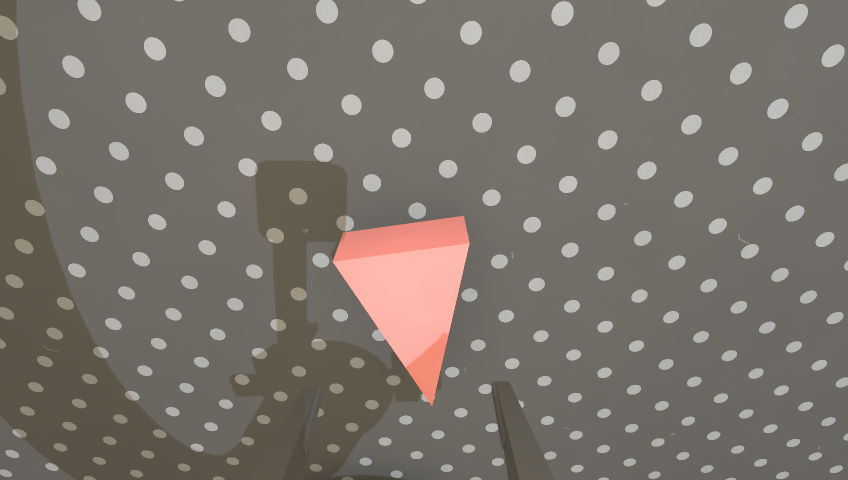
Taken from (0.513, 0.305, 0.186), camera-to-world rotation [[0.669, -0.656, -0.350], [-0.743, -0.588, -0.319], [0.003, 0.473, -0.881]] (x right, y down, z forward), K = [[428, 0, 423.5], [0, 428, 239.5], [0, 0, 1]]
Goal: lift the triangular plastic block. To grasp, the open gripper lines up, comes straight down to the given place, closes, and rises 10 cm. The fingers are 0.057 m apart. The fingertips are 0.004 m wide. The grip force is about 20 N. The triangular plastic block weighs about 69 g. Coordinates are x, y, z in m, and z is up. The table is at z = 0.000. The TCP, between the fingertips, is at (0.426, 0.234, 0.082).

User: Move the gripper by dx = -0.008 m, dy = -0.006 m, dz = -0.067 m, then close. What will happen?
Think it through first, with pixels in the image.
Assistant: Open fingertips: (350, 296) and (468, 292)
Their height above the table: 0.015 m
Way in: clear.
The fingers overlap it by 0.012 m from their tips.
Width at the pads: 0.041 m
Once gripped, the pads press on it about 15° from head-on.
Weight: about 69 g
Center of mass: (413, 294), 0.001 m horizontally from the middle of where it's gripped
The pads can hold that.
Answer: It's held firmly, and lifts cleanly.
